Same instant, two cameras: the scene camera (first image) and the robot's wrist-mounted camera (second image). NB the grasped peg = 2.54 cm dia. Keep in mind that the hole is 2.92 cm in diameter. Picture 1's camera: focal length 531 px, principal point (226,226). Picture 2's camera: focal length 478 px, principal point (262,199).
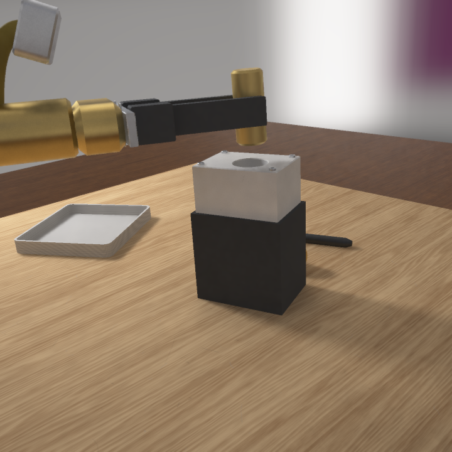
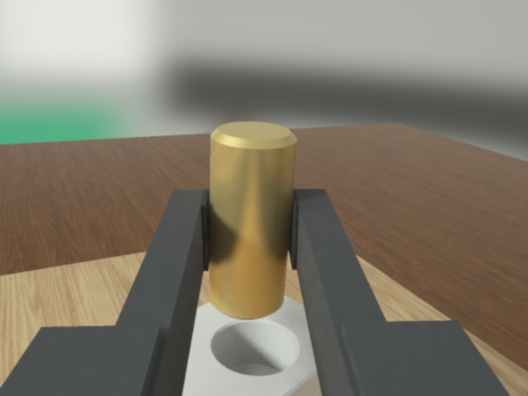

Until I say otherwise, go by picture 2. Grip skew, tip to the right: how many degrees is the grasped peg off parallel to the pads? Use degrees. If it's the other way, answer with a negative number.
-3

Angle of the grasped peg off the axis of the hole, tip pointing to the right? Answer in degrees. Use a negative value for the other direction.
1

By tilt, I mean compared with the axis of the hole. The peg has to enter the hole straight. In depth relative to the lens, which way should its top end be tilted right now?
Away from the lens

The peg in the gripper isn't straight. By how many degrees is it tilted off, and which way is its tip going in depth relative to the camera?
2°, tip away from the camera

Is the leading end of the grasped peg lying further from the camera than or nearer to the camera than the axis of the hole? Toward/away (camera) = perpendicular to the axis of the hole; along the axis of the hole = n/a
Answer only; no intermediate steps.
Further

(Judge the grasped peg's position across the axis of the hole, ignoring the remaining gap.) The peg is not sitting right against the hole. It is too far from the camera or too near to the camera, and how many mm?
Too far from the camera, by 3.2 mm.
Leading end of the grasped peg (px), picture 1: (251,143)
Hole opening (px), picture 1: (250,162)
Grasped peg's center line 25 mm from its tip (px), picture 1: (249,112)
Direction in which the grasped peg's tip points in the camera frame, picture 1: [0.09, 0.93, 0.36]
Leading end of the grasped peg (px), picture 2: (246,300)
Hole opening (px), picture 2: (255,344)
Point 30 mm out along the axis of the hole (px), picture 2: (260,267)
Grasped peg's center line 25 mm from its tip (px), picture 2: (249,234)
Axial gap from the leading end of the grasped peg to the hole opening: 15.2 mm
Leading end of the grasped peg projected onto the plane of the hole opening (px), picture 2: (244,338)
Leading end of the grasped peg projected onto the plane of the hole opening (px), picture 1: (252,160)

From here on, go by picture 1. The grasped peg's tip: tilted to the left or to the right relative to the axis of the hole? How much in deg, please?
2° right
